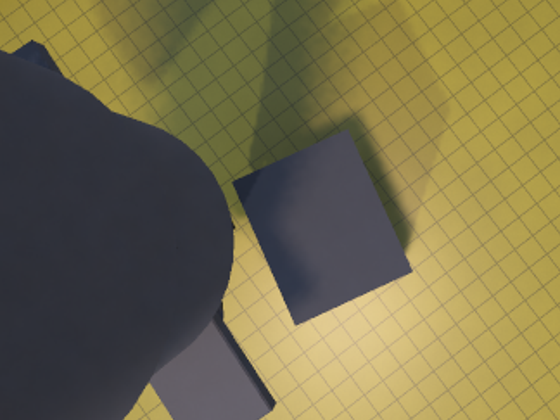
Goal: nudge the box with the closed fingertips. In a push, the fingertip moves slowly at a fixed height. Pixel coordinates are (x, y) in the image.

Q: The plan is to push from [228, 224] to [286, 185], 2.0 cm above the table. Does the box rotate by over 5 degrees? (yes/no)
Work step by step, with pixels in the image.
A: In the image, it goes mostly right.
The center of mass is at [327, 223].
The push's line passes above the center of mass.
Pushing right, above the center of mass, turns it clockwise.
Answer: yes
